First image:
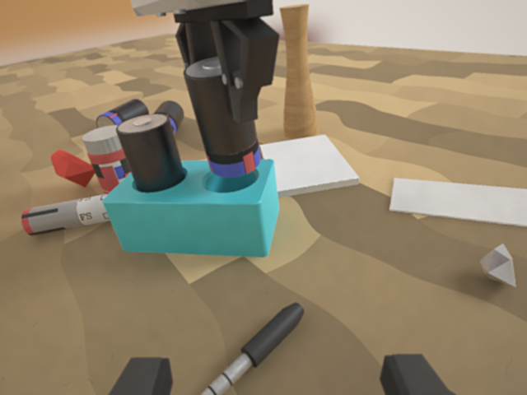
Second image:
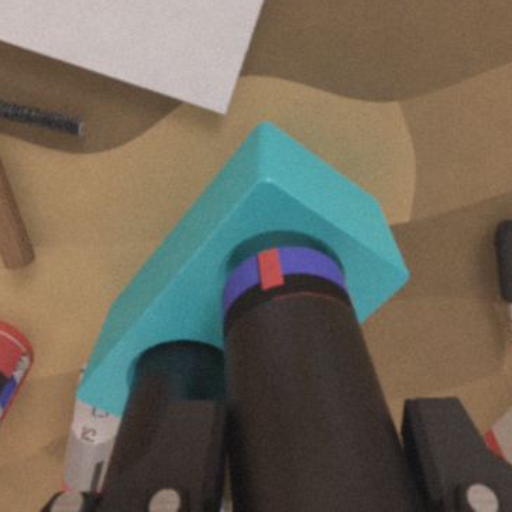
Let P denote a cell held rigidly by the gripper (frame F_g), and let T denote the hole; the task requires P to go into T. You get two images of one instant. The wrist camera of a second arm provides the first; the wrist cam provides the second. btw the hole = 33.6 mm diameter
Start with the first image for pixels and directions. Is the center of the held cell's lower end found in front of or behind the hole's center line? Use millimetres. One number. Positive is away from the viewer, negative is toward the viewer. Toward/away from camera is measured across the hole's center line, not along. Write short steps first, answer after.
The first image: leading end at (235, 162), hole at (230, 177)
The second image: leading end at (283, 293), hole at (281, 284)
Let g be the gap along the axis, d the offset away from the first image's camera, and s the offset to the right in the first image
s ≈ 4.8 mm
In the first image it looks 9.0 mm out along the axis: 0.88 g + 0.48 d - 0.01 s = 9.0
In the second image it looks 0.5 mm across the axis (right is positive): -0.93 d + 0.37 s = 0.5
Solving: g = 9.5 mm, d = 1.4 mm
Answer: 1.4
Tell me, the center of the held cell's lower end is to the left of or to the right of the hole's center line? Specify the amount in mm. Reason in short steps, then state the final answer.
Leading end at (235, 162), hole at (230, 177)
Gap along the axis ≈ 9.5 mm
Pushed straight in, it lands at (237, 175)
Its miss has a component of 7.4 px to the right
Scale that way ≈ 1.54 px/mm
Offset = 7.4 / 1.54 = 4.8 mm
Answer: right, 4.8 mm
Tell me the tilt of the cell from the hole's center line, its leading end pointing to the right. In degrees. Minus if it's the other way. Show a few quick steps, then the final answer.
Leading end at (235, 162)
50 mm back along its center line: (218, 86)
If it were straight, that would be at (221, 82)
The difference has a component of 3.8 px to the left
At about 1.82 px/mm, that's 3.8 / 1.82 = 2.1 mm
Its rear end leans asin(2.1 / 50) = 2° that way, so its leading end points to the right
Answer: 2
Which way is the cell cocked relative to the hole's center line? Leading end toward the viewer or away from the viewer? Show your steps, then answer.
If it were straight, the cell would be seen about 64° from end-on
It's seen about 57° from end-on
Its rear end leans 64 - 57 = 7° toward the viewer, so its leading end points away from the viewer
Answer: away
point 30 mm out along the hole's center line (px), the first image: (222, 134)
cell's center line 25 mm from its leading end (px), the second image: (299, 375)
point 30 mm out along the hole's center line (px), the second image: (285, 369)
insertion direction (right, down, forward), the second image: [-0.06, -0.46, 0.89]
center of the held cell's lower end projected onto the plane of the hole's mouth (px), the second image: (282, 270)
